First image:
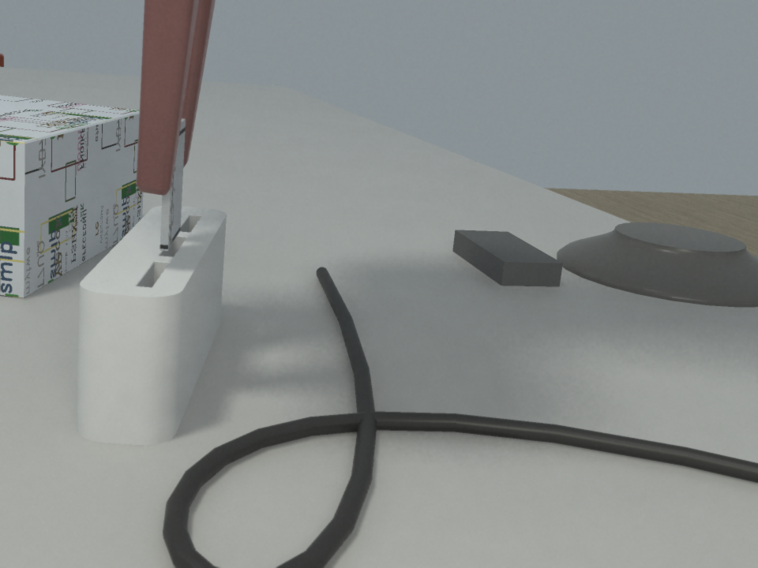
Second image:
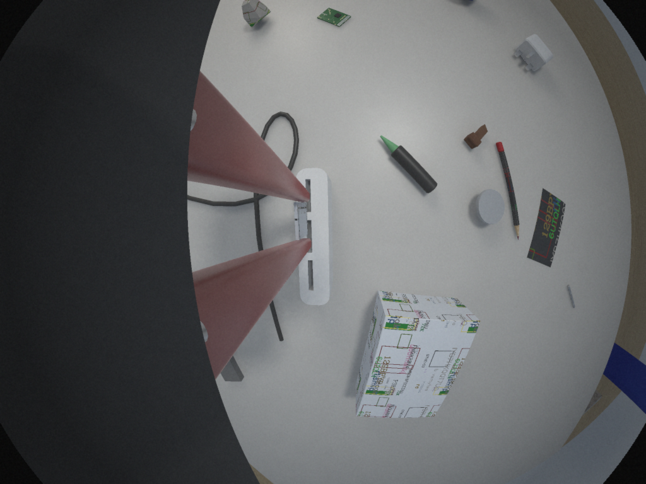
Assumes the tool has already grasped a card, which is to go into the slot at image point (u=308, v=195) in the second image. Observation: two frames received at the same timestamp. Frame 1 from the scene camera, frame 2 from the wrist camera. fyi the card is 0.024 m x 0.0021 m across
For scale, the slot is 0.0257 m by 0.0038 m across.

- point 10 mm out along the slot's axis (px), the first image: (154, 235)
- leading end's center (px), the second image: (305, 218)
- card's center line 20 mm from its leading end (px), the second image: (300, 220)
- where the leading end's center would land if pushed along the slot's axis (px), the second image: (307, 217)
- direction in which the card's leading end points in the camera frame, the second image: [0.11, -0.16, 0.98]
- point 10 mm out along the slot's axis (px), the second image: (305, 195)
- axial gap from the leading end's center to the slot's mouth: 5 mm
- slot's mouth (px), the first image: (153, 273)
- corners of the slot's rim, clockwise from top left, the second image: (305, 179), (310, 179), (311, 212), (306, 212)
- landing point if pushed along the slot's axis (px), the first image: (169, 258)
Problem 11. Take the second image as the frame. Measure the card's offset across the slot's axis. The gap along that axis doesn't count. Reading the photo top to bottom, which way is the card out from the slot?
Toward the bottom
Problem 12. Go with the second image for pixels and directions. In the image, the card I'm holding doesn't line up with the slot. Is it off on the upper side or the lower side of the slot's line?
lower
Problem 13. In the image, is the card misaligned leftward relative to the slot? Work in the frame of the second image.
Yes
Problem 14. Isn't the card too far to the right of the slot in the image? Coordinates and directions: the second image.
No
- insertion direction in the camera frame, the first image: [-0.10, 0.96, 0.26]
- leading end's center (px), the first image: (170, 240)
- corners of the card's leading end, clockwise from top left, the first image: (172, 231), (180, 231), (167, 251), (159, 250)
